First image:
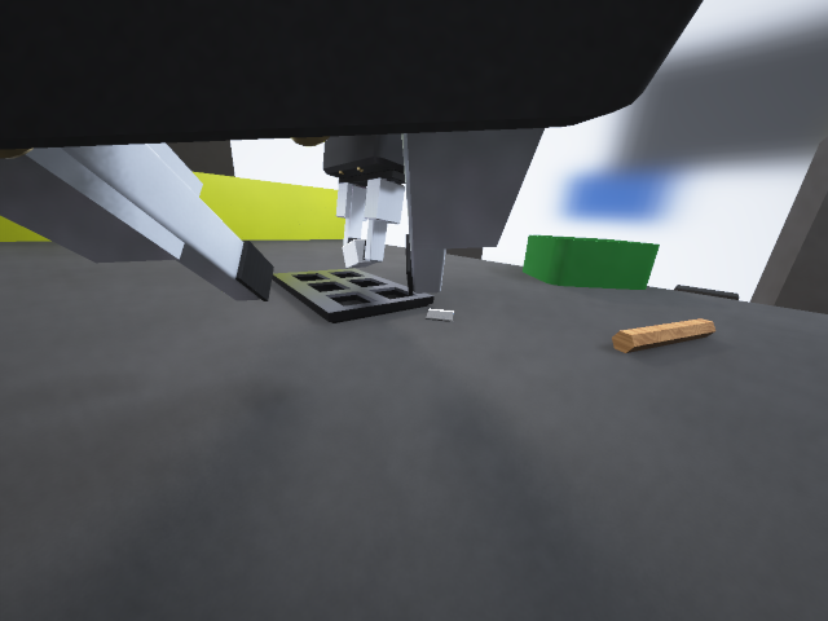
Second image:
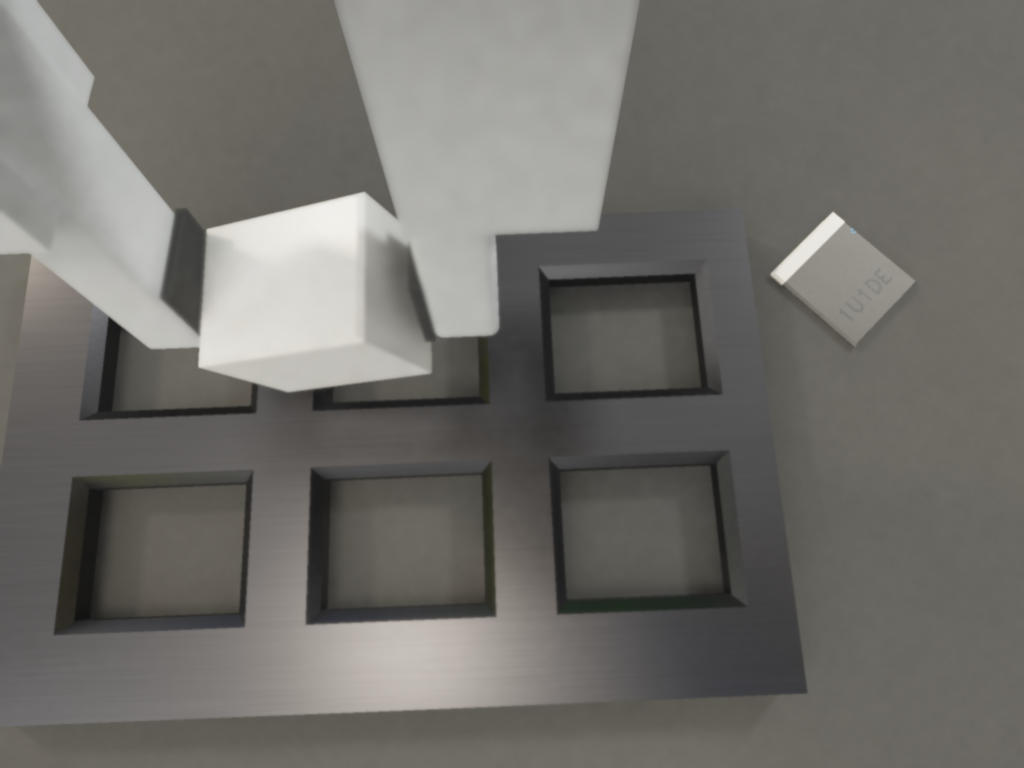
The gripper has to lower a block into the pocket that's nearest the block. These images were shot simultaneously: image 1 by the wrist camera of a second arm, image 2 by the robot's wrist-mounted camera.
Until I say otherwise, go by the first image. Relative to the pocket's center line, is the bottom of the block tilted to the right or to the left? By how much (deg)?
10° right
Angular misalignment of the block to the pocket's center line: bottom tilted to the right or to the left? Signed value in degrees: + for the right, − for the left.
+10
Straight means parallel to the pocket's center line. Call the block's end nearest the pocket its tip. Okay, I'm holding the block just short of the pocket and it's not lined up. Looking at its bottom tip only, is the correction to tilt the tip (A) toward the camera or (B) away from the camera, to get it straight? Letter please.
B
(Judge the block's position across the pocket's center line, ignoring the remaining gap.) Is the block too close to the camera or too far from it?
Too far
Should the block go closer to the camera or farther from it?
Closer
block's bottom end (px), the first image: (362, 265)
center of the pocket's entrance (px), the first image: (366, 282)
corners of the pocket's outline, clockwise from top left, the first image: (348, 280), (370, 278), (385, 284), (363, 286)
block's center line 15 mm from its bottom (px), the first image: (359, 249)
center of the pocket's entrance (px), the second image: (401, 337)
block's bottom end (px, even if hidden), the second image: (359, 322)
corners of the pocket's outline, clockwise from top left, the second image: (326, 284), (475, 278), (478, 394), (323, 400)
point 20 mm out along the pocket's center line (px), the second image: (379, 299)
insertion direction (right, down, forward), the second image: [0.01, 0.24, 0.97]
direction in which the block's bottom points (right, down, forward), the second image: [0.33, 0.19, 0.92]
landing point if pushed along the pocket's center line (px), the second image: (378, 348)
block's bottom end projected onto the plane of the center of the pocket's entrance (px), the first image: (362, 281)
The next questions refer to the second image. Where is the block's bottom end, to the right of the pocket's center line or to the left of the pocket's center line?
left
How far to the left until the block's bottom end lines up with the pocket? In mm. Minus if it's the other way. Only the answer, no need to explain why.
-4
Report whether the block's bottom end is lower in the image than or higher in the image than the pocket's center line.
lower
